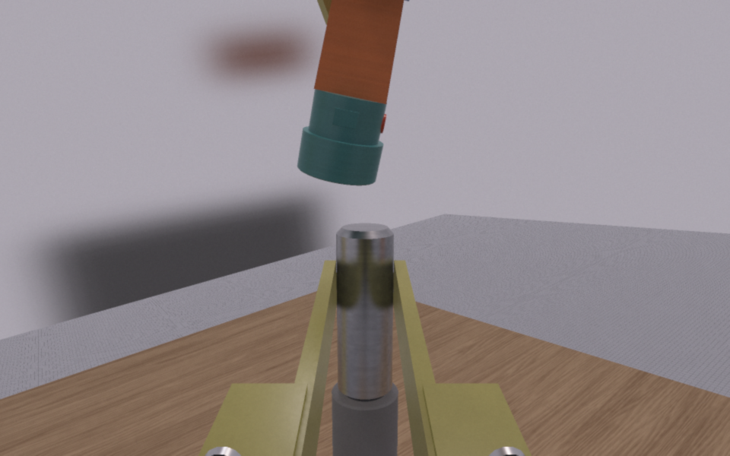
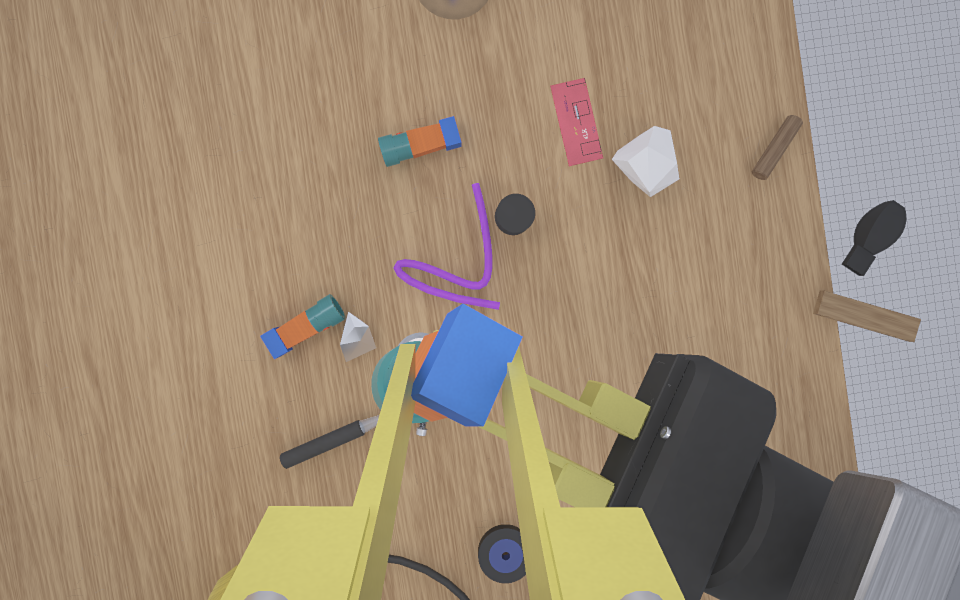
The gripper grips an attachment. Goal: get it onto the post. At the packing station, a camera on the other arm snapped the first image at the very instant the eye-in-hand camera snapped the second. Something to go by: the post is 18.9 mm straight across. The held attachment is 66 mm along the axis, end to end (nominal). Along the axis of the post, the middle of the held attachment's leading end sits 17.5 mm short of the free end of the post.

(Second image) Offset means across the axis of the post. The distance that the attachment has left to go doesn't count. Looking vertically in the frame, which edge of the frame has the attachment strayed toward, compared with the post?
The bottom edge
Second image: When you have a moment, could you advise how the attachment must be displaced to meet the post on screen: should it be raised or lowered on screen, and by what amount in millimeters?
Raised, 8 mm
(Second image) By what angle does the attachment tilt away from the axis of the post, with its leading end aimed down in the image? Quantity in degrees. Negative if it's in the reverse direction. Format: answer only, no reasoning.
+6
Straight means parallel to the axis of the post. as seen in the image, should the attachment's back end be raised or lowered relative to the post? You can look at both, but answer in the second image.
it should be lowered.
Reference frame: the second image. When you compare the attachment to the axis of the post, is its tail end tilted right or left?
Right
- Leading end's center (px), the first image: (336, 173)
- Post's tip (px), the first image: (365, 227)
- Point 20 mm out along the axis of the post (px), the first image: (365, 164)
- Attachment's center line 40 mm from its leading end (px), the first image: (361, 39)
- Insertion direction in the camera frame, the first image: [0.00, 0.98, 0.18]
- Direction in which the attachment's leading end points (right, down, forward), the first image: [-0.20, 0.92, 0.34]
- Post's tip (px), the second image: (420, 358)
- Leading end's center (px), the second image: (409, 384)
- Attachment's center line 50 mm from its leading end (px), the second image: (452, 370)
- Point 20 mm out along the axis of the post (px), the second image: (420, 358)
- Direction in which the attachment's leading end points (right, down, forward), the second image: [-0.32, 0.20, 0.93]
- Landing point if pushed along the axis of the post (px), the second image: (410, 382)
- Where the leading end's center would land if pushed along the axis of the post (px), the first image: (337, 227)
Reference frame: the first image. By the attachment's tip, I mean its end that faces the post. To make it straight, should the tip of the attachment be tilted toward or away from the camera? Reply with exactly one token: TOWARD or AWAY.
TOWARD
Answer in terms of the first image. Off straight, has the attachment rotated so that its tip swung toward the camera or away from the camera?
Away from the camera
